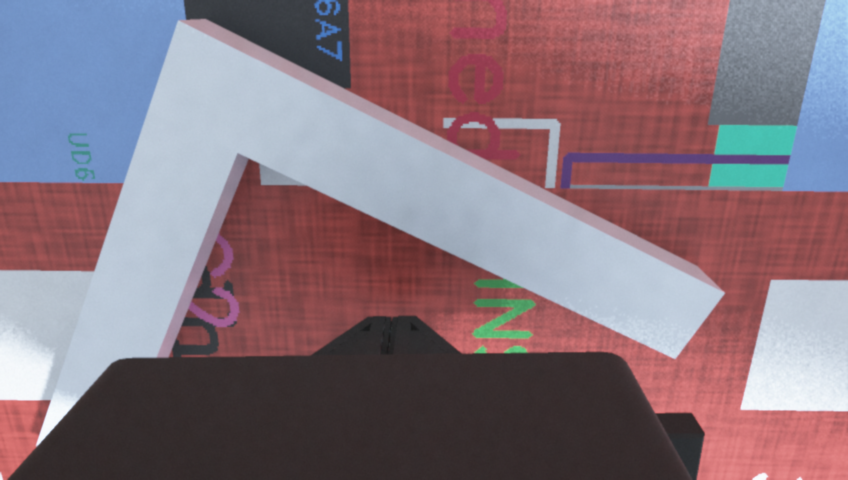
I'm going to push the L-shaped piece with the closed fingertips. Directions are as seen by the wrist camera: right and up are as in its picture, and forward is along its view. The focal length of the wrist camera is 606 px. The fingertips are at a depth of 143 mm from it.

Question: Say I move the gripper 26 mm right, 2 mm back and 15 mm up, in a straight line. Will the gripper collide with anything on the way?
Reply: Yes.
